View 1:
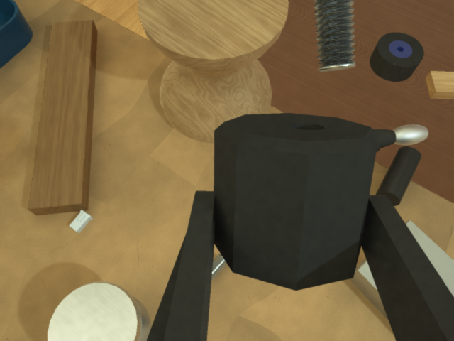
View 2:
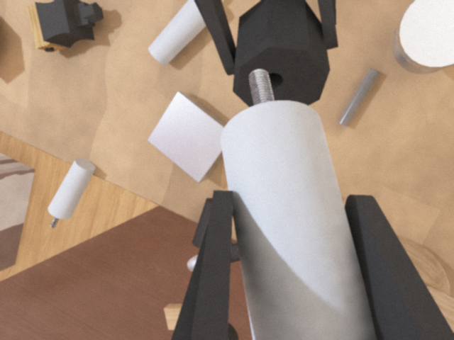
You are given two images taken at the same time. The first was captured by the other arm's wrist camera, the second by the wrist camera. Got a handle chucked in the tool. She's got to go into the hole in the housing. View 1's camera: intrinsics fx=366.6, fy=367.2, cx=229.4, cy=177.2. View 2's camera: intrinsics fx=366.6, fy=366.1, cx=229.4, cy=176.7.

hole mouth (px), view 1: [307, 126]
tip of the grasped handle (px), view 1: [336, 69]
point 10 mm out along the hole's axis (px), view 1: [312, 74]
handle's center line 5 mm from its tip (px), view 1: [335, 35]
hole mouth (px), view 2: [272, 81]
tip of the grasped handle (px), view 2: [258, 76]
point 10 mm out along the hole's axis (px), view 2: [273, 101]
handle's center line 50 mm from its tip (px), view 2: [291, 234]
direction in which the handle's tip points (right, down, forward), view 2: [-0.11, -0.85, 0.52]
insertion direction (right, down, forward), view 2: [0.06, -0.80, 0.59]
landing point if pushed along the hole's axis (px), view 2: [258, 52]
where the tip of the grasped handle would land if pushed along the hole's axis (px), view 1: [328, 140]
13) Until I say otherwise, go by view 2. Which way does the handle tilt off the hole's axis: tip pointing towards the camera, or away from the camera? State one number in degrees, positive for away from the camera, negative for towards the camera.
-6
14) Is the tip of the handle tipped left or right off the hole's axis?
left
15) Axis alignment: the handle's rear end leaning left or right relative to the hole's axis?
right
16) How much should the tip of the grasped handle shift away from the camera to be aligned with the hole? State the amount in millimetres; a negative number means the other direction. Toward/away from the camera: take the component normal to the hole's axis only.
11.4
